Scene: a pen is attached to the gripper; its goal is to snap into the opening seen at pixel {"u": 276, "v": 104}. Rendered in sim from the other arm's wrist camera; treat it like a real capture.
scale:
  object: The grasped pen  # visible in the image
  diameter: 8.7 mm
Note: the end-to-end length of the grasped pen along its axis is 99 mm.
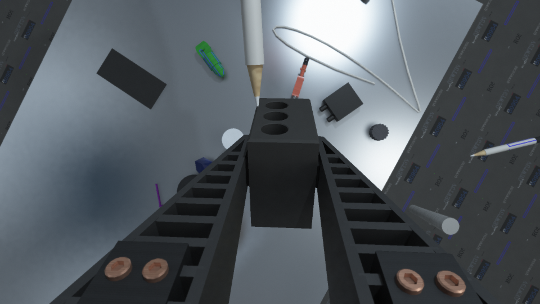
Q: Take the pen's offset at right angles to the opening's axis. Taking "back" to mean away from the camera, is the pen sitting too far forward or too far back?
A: too far forward

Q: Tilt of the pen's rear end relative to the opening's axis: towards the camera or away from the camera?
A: away

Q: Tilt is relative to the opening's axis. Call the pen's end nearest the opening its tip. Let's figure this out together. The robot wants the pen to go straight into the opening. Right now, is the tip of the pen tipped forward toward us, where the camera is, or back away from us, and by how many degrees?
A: Forward toward us, 11 degrees.

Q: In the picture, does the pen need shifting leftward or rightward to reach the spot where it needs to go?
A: It needs shifting rightward.

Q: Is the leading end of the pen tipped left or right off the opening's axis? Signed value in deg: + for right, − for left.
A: 3

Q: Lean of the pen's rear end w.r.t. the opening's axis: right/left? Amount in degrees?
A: left, 3 degrees

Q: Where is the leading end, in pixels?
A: [257, 106]

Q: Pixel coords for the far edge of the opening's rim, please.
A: [276, 101]

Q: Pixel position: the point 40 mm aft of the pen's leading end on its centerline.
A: [251, 14]

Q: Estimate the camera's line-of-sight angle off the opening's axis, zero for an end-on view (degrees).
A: 70 degrees

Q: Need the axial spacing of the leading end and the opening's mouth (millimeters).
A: 3 mm

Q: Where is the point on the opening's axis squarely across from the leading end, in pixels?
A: [276, 100]

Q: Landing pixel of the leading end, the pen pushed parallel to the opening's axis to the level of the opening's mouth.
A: [257, 111]
